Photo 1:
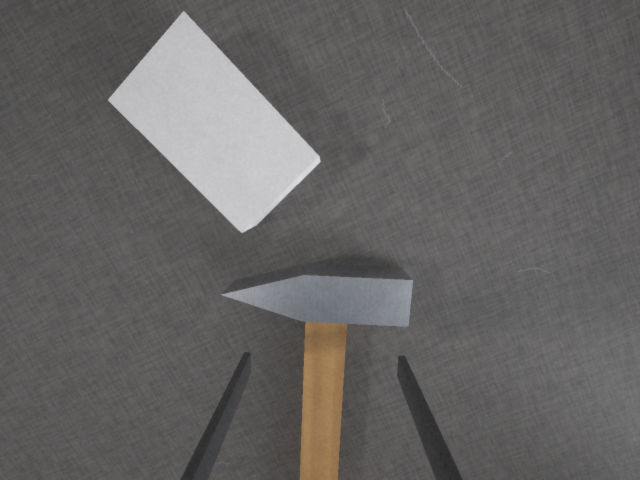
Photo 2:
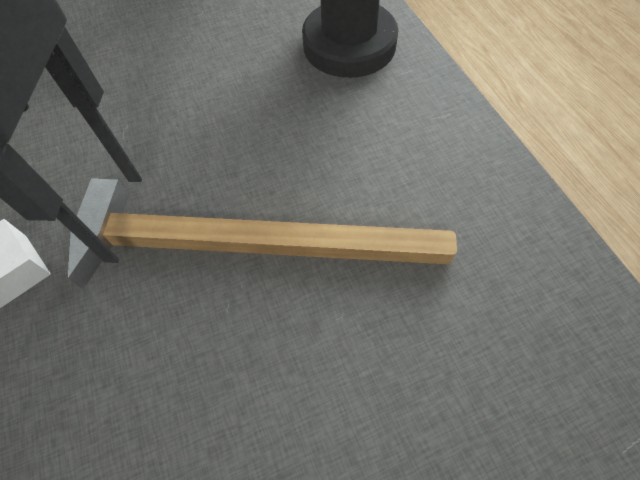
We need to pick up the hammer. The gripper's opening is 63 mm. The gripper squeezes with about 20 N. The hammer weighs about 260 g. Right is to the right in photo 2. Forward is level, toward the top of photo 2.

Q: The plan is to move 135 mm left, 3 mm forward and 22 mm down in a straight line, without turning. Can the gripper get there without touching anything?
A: No.
